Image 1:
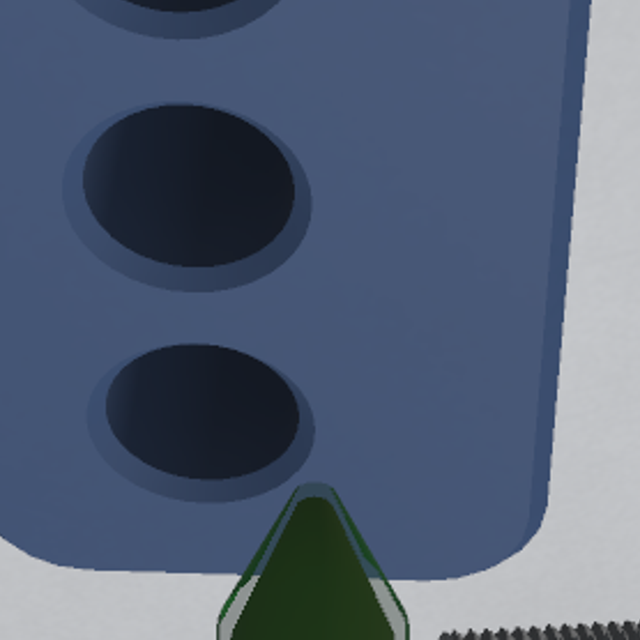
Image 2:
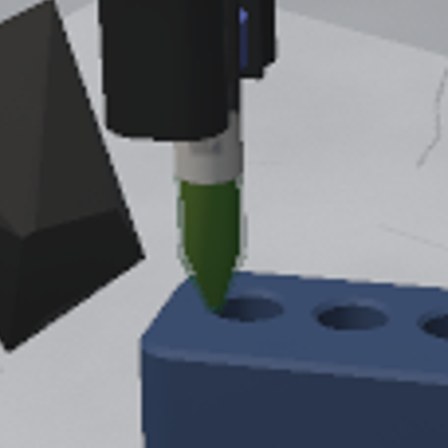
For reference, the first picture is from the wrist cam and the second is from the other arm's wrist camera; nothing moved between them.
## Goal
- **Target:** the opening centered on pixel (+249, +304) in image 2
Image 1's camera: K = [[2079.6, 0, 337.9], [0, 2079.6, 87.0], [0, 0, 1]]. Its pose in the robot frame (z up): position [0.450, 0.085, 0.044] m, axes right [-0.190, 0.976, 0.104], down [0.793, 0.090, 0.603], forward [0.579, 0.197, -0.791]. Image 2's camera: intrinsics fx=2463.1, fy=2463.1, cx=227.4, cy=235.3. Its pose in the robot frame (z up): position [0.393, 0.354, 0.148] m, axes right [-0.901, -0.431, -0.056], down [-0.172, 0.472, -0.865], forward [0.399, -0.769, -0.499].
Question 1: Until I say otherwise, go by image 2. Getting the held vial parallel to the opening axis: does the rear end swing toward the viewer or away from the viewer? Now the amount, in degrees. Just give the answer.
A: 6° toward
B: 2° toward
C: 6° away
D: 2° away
D

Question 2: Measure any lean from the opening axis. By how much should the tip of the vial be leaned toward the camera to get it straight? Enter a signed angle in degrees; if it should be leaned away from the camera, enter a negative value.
2°

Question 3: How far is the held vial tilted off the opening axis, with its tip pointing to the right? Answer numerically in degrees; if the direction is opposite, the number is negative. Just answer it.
1

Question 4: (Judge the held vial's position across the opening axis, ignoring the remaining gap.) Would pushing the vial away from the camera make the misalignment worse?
No

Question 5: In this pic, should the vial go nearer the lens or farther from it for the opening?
Farther
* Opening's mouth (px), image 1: (200, 426)
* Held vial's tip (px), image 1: (314, 497)
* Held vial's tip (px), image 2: (214, 309)
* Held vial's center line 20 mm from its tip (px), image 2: (209, 172)
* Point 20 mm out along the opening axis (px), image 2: (246, 167)
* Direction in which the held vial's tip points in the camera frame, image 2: [0.03, 0.91, 0.41]
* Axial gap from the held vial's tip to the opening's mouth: 1.4 mm
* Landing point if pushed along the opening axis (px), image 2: (214, 319)
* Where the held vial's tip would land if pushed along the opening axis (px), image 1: (316, 476)

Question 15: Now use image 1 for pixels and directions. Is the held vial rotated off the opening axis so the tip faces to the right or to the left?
Left

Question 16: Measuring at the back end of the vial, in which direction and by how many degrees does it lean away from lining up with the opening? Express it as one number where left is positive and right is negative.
-2°
